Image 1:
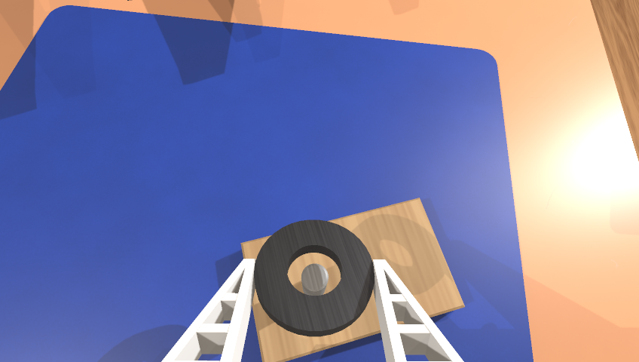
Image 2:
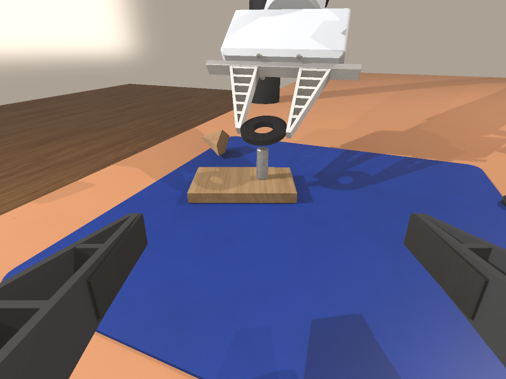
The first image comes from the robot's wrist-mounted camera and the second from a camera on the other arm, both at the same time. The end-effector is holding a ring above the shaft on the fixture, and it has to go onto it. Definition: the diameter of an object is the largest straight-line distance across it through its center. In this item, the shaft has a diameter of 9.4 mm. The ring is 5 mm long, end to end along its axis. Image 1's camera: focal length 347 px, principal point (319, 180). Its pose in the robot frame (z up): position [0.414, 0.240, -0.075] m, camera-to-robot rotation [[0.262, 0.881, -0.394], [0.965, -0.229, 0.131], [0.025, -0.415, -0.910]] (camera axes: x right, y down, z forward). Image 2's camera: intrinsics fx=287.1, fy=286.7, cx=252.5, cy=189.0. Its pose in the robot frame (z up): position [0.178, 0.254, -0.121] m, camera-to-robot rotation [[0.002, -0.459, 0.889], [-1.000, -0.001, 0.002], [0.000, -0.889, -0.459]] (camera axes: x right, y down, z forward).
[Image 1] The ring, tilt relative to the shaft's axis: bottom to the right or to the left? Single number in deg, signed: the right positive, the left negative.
-2

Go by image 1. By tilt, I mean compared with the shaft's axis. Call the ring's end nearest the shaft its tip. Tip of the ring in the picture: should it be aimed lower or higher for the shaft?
higher

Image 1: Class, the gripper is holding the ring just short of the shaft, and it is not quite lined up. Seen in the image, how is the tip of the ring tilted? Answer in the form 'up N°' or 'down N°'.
down 17°

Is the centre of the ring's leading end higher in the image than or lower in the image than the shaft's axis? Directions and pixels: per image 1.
lower

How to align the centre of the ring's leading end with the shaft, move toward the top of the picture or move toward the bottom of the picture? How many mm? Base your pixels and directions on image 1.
2 mm up

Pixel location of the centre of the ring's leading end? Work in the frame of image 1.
(314, 276)

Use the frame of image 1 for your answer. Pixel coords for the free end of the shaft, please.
(314, 276)

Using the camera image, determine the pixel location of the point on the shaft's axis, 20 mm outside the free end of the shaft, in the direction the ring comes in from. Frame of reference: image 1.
(315, 265)

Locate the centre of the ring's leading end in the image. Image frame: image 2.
(263, 132)

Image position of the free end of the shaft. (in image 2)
(262, 148)

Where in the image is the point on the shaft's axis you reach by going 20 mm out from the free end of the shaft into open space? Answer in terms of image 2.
(263, 123)

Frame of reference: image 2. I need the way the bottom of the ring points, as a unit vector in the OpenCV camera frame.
[0.11, 0.72, 0.69]

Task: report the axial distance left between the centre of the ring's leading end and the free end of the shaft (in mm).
12

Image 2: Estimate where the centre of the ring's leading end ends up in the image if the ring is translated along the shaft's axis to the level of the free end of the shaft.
(263, 147)

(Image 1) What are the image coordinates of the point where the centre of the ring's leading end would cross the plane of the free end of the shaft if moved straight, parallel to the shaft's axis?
(313, 282)

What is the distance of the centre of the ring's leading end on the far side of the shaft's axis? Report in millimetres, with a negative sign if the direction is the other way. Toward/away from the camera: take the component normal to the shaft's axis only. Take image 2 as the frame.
2

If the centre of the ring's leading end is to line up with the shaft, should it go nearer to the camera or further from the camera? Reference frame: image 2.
nearer
